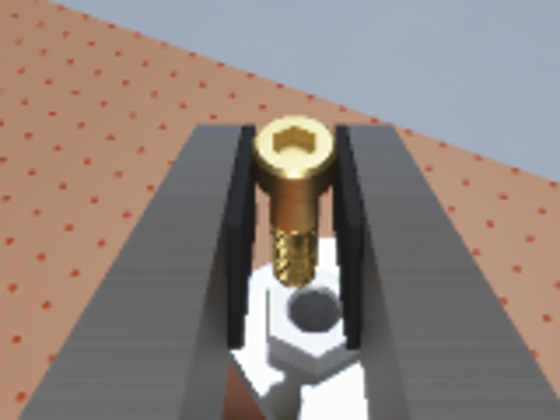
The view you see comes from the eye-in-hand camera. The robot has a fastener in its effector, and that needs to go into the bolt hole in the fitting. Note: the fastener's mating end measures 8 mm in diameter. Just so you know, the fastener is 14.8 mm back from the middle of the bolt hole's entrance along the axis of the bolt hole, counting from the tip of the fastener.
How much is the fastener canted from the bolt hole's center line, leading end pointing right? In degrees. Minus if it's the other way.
0
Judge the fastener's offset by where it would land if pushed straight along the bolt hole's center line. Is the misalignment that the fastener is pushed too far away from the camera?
No
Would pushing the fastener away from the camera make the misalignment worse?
No
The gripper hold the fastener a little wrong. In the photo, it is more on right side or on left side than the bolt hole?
Left side
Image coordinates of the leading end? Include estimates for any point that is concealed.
(294, 270)
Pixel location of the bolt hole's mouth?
(314, 308)
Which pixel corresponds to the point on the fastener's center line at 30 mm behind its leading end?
(294, 143)
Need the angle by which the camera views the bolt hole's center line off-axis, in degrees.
34°
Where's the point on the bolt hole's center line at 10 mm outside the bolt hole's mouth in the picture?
(315, 275)
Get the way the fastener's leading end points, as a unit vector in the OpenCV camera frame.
[0.00, 0.74, 0.68]
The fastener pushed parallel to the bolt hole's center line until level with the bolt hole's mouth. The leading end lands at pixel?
(294, 320)
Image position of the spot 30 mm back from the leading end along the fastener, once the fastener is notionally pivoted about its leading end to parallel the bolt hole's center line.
(294, 143)
